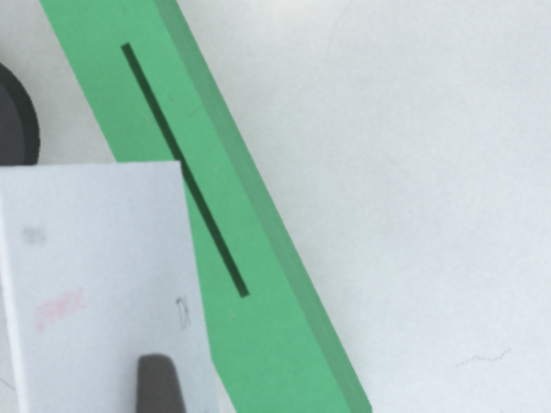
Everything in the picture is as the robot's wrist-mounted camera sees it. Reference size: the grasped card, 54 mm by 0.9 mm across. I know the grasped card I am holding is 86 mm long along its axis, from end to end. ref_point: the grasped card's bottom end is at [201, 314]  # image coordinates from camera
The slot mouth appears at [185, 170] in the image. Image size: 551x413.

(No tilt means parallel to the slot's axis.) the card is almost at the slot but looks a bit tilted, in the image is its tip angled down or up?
its tip is angled down.

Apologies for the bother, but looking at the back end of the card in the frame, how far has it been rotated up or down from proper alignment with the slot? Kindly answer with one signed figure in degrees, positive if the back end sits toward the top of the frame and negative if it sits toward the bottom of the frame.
+8°

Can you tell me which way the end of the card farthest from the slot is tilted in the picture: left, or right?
Left

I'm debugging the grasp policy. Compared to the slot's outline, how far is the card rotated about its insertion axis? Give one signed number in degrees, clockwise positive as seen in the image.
15°

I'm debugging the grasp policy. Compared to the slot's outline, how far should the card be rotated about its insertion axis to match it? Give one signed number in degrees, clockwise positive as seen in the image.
-15°

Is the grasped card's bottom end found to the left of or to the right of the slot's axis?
right

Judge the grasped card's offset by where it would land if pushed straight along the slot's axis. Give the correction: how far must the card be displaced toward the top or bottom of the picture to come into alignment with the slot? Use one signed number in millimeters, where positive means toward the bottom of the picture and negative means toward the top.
-21.7 mm

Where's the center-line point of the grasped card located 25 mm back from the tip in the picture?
[172, 341]

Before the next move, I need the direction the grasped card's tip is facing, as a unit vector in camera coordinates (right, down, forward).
[0.24, 0.08, 0.97]

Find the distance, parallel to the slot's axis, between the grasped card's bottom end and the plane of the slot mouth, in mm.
Hard to tell from nearly end-on: probably 16 to 37 mm. A look from the side would settle it.

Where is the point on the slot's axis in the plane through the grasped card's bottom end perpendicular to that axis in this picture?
[169, 190]

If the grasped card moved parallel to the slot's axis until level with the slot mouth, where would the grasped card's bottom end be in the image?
[213, 279]

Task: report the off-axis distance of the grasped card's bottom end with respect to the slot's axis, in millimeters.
22.4
